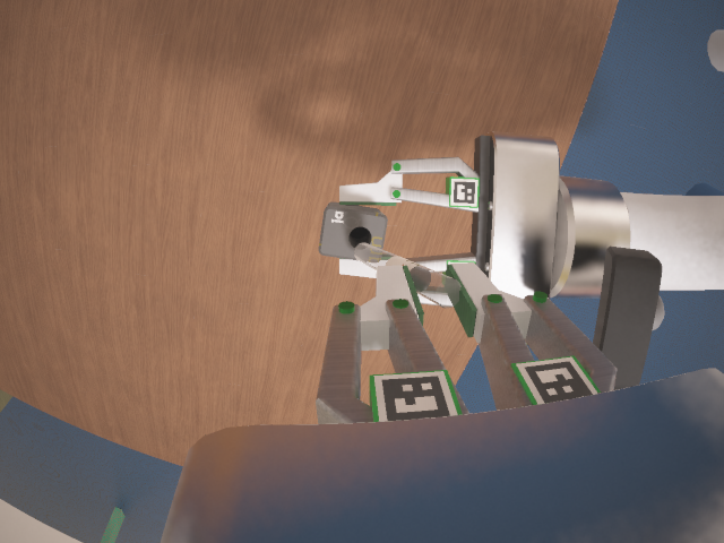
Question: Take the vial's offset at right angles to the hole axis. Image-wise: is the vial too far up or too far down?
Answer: Too far down
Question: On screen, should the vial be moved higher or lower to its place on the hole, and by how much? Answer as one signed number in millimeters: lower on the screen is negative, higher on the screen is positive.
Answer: +6 mm
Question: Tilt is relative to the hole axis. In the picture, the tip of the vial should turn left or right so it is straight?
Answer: right
